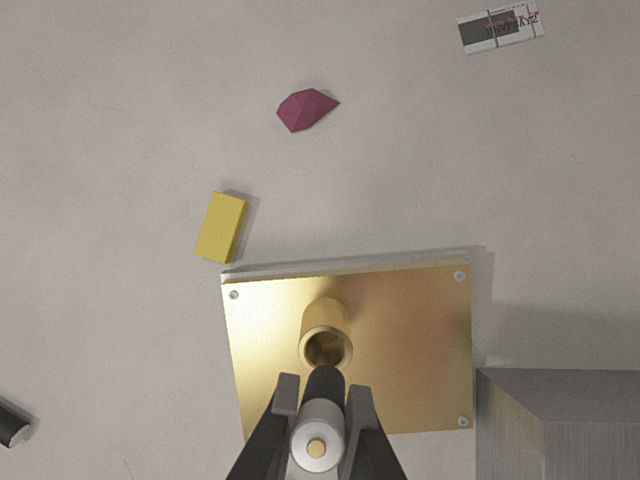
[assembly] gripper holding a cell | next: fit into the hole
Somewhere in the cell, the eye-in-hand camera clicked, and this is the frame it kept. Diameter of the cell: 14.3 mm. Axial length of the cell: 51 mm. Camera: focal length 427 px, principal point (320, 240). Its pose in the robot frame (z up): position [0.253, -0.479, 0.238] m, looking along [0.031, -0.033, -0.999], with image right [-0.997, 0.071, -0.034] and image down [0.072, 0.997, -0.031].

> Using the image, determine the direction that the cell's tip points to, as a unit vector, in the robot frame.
[-0.03, -0.02, -1.00]

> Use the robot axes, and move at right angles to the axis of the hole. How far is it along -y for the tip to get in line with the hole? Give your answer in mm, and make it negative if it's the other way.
3

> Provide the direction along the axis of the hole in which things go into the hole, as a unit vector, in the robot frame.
[0.00, -0.24, -0.97]

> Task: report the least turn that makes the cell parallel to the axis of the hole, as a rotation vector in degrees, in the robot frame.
[-13, -2, 0]

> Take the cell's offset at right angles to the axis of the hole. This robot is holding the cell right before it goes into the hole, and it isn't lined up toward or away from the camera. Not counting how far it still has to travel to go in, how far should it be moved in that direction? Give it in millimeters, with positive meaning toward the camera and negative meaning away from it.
+3 mm

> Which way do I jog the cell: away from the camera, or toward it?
toward

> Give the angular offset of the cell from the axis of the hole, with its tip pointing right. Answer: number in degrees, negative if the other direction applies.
3

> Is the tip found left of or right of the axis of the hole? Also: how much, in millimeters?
0 mm

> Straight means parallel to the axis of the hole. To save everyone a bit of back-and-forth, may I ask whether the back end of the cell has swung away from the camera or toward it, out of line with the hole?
Toward

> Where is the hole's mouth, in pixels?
(325, 351)

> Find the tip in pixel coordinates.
(326, 383)

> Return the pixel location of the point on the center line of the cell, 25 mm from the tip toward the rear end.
(322, 409)

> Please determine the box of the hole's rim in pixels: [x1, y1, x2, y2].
[305, 332, 345, 369]

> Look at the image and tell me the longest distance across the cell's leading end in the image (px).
39

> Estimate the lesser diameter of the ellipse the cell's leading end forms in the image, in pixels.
37

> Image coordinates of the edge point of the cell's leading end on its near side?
(326, 364)

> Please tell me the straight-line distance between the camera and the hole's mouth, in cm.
18.4 cm

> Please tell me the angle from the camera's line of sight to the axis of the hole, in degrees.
27

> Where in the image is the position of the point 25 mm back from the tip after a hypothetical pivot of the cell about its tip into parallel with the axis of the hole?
(326, 426)
